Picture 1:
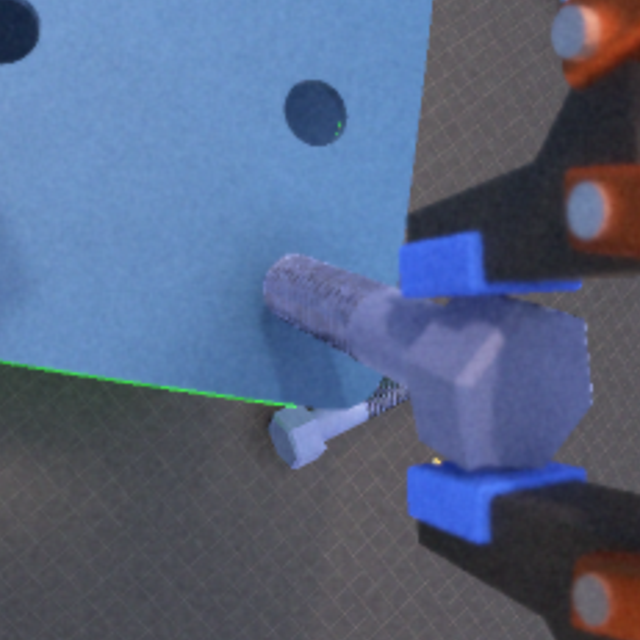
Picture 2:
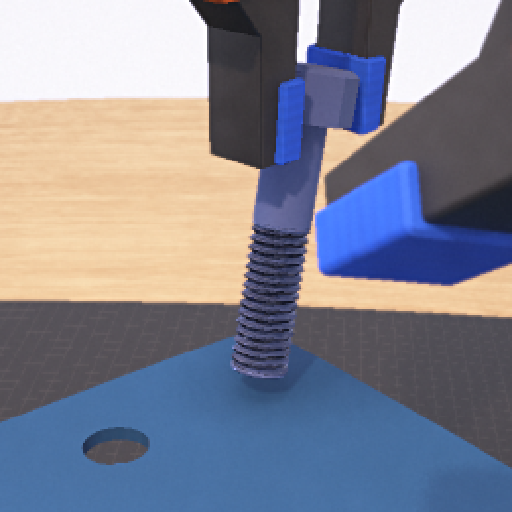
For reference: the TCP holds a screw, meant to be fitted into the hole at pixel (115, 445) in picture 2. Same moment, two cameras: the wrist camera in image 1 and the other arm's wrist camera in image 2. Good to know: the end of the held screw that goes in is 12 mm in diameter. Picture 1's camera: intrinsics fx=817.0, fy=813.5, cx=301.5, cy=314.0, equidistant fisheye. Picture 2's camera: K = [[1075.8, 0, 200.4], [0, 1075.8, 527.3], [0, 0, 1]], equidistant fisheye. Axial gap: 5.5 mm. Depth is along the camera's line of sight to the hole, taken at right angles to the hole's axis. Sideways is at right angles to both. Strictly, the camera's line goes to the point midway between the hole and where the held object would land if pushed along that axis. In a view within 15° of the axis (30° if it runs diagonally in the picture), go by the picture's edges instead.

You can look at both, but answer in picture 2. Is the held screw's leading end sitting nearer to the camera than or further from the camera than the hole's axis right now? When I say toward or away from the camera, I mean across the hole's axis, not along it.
Further
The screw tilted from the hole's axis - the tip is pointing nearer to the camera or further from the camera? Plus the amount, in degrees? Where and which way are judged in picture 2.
Nearer, 10°
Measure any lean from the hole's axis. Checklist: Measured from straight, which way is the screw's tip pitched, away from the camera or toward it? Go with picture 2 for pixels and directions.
The tip is pitched 10° toward the camera.
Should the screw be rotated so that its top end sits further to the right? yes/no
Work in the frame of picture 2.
no
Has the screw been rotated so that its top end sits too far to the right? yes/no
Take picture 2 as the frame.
yes
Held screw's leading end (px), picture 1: [293, 287]
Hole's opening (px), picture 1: [316, 112]
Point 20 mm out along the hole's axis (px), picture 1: [370, 85]
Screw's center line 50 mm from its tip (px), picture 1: [467, 365]
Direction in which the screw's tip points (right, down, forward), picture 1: [-0.43, -0.22, 0.88]
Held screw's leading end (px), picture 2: [258, 370]
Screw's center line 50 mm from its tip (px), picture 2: [296, 127]
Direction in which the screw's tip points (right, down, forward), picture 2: [-0.13, 0.88, 0.45]
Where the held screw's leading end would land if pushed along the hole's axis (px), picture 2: [258, 393]
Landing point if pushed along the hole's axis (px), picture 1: [279, 288]
